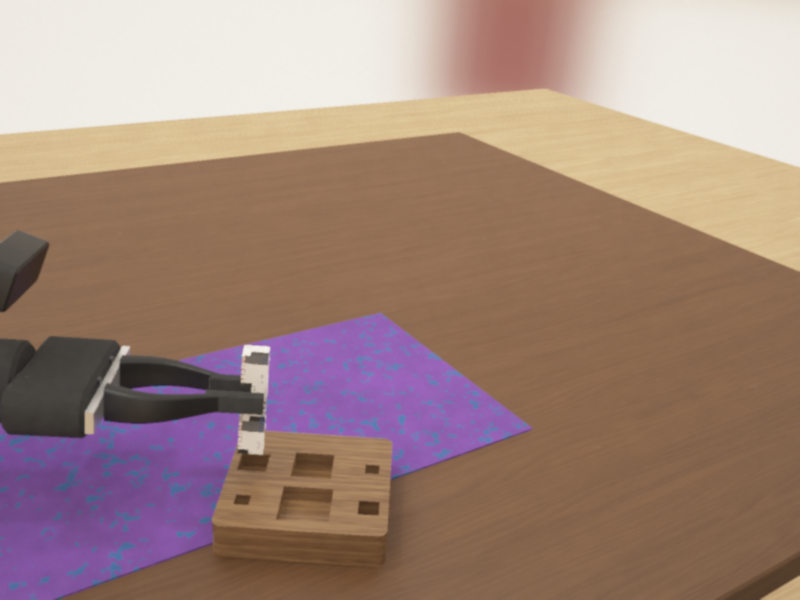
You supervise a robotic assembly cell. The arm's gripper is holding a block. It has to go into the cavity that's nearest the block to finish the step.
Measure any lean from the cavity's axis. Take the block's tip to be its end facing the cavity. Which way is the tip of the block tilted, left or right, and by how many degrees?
Left, 4 degrees
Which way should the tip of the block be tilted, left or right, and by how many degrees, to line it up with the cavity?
Right, 4 degrees
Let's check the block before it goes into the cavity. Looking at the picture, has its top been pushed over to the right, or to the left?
Right
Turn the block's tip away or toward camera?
away
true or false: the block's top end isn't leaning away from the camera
false
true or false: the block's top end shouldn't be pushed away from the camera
true
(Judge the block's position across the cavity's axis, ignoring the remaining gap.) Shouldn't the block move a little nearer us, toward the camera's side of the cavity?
No
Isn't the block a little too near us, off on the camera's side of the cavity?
Yes
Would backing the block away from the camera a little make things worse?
No
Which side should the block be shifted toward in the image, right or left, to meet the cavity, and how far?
Right, 1.7 mm
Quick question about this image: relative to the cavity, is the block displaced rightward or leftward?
It's displaced leftward.
